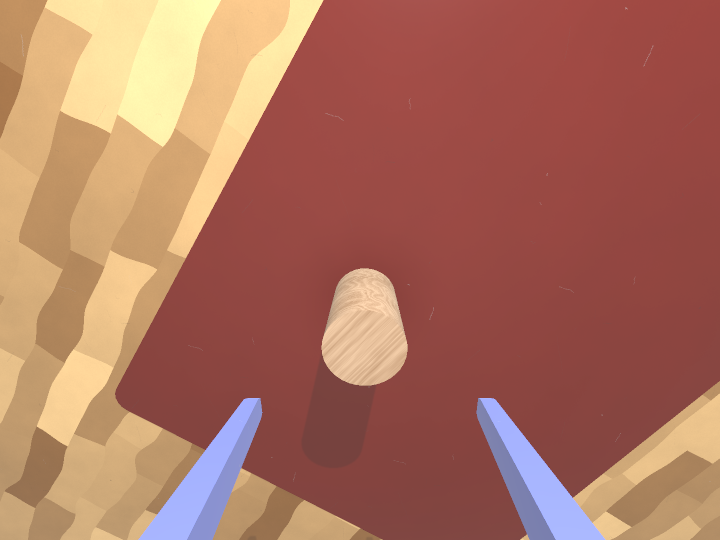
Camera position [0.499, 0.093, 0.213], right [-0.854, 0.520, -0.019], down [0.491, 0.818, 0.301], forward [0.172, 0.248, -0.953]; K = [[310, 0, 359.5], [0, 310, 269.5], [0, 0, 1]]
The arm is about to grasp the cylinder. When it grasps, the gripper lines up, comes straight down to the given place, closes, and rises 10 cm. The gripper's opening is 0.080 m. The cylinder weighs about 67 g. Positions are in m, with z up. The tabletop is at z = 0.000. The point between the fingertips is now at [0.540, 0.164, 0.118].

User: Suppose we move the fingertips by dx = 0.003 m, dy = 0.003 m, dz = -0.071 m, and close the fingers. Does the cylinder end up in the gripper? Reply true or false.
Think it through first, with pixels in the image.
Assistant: Open fingertips: [297, 325] and [432, 324]
Their height above the table: 0.047 m
Way in: clear.
The fingers overlap it by 0.024 m from their tips.
Width at the pads: 0.044 m
Once gripped, the pads press on it head-on.
Weight: about 67 g
Center of mass: [364, 318], 0.002 m horizontally from the middle of where it's gripped
The pads can hold that.
Answer: true

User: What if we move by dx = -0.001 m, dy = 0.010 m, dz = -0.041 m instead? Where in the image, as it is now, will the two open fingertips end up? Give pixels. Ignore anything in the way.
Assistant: [299, 360] and [459, 360]

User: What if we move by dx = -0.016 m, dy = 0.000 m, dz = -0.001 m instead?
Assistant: [296, 386] and [516, 385]
